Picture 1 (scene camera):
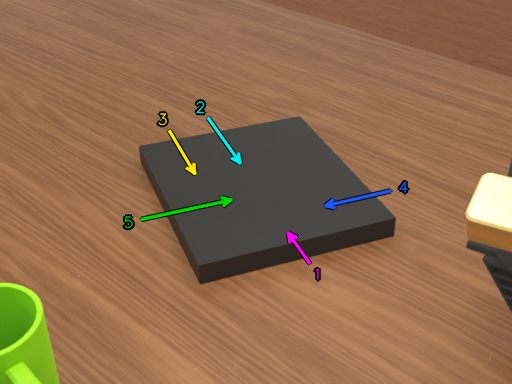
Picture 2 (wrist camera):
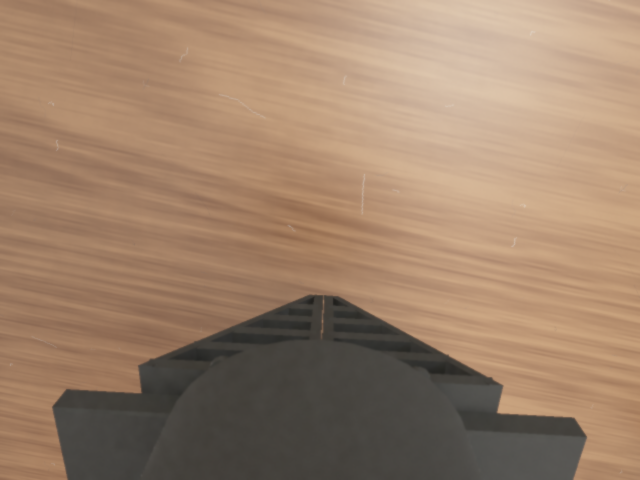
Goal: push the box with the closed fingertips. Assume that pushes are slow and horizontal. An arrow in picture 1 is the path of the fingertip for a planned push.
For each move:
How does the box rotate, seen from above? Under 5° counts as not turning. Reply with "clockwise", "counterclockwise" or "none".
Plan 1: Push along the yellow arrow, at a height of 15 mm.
counterclockwise
